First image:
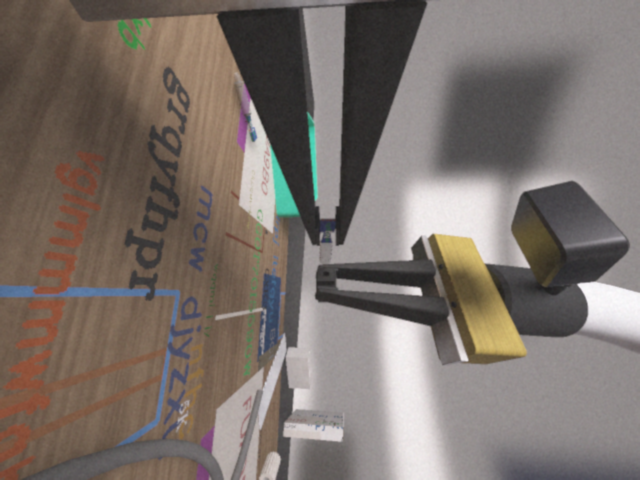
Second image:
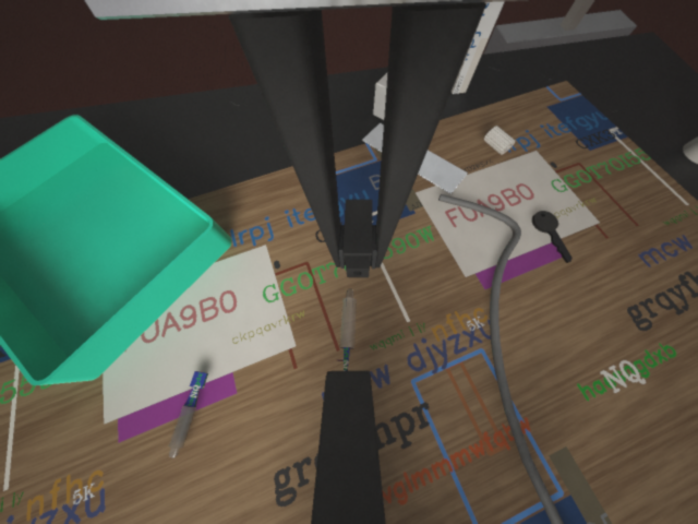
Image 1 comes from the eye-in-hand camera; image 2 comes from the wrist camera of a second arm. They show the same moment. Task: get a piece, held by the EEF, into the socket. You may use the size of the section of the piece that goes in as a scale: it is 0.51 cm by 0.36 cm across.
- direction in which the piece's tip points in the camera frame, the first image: [-0.02, 0.62, 0.79]
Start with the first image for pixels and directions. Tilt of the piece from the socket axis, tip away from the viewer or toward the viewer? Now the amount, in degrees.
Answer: toward, 1°
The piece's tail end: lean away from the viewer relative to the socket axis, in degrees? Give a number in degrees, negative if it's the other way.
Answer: 1
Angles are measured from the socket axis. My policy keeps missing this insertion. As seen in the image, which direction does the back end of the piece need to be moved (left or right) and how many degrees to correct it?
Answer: Left, 4 degrees
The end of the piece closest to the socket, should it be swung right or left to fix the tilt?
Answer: It should be swung right.
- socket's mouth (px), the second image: [357, 273]
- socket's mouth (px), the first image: [325, 274]
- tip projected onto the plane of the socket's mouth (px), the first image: [325, 270]
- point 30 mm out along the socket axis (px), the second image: [356, 332]
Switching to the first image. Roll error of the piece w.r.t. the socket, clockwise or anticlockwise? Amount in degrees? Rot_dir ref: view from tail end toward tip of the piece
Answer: Can't tell exactly from this view: somewhere between 14° clockwise and 22° anticlockwise. A closer look or another angle would help.
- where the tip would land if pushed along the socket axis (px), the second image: [350, 273]
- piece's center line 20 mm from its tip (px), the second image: [348, 329]
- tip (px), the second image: [350, 289]
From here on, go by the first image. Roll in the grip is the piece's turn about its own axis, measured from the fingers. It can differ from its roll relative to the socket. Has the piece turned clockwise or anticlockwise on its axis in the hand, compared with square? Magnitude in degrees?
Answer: Unclear from this view: somewhere between 13° clockwise and 24° anticlockwise. I'd look again from closer, or from another side.
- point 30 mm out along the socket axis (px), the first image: [324, 253]
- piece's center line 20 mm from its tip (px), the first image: [326, 249]
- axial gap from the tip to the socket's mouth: 8.6 mm
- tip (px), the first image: [325, 264]
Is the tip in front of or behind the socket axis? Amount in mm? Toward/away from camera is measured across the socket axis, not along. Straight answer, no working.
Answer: behind, 3.7 mm
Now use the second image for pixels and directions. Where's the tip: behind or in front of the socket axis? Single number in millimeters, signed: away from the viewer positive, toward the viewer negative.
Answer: 0.6
